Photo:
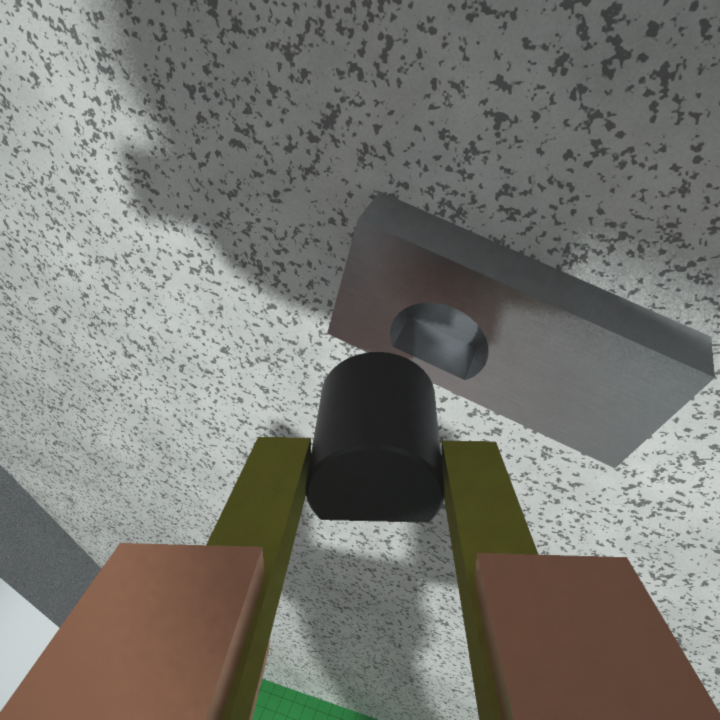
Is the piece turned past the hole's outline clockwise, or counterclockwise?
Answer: counterclockwise
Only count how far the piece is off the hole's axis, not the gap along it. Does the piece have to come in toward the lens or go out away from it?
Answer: out
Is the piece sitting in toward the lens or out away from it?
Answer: in
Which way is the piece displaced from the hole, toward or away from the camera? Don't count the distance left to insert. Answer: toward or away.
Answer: toward
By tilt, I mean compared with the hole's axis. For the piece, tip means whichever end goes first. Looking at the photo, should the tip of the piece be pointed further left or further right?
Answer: It should be pointed further right.
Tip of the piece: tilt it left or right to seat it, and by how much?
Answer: Right by 16.0°
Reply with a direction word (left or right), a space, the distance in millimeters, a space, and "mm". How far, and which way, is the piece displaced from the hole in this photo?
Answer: left 9.3 mm
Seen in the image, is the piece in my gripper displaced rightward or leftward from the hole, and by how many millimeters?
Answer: Leftward, 9.3 mm
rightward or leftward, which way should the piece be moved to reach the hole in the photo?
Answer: rightward
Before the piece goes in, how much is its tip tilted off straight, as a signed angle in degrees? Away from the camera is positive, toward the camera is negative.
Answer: +13.1°
